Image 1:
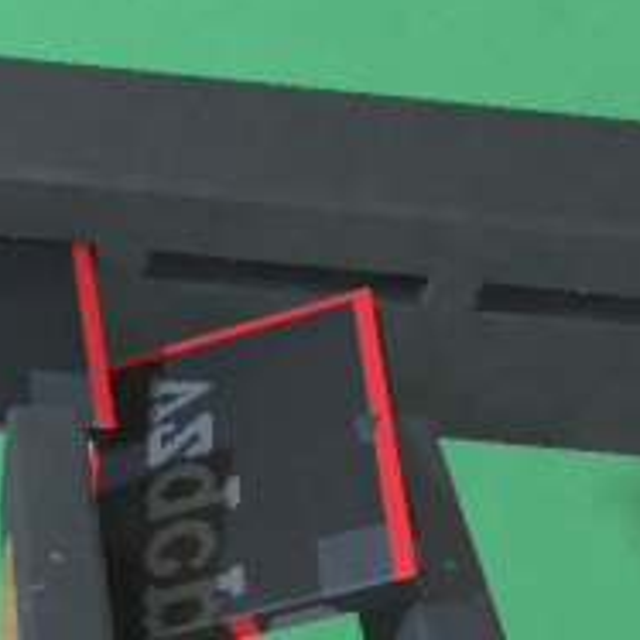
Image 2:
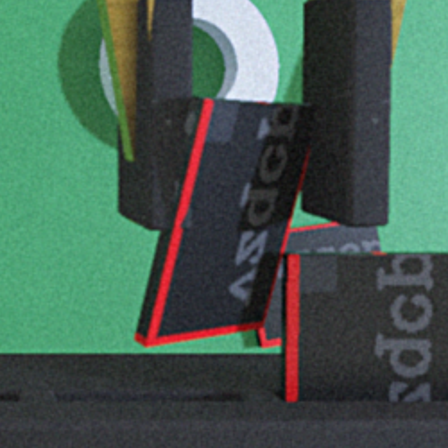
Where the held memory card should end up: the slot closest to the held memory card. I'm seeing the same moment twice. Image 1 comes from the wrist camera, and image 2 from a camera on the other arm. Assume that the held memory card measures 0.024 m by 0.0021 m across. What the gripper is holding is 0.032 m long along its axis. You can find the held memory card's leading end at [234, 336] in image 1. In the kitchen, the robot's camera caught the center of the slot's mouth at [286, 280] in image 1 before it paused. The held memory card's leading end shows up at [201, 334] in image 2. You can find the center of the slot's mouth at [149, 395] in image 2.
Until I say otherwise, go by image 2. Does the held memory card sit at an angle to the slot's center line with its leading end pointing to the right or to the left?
Left
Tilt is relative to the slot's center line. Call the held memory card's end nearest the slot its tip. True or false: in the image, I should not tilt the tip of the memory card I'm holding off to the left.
True
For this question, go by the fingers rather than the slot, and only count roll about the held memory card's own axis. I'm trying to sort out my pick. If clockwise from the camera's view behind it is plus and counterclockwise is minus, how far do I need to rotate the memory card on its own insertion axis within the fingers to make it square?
27.7°
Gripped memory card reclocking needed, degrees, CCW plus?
-27.7°
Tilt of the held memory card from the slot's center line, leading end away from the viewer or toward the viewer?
Away
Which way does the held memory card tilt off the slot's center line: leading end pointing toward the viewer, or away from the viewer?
Away
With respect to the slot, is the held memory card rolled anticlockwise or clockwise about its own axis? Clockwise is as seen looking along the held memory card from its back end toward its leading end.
Anticlockwise
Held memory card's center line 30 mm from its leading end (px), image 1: [247, 604]
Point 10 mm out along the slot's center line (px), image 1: [310, 367]
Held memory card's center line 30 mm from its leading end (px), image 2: [256, 116]
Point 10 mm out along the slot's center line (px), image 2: [150, 321]
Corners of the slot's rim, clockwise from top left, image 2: [53, 390], [239, 390], [248, 400], [57, 400]
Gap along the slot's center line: 8.6 mm
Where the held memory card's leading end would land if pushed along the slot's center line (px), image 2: [200, 398]
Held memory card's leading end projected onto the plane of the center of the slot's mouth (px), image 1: [218, 264]
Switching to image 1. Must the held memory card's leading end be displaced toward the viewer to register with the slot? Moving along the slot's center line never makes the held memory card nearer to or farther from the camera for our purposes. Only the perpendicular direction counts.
No
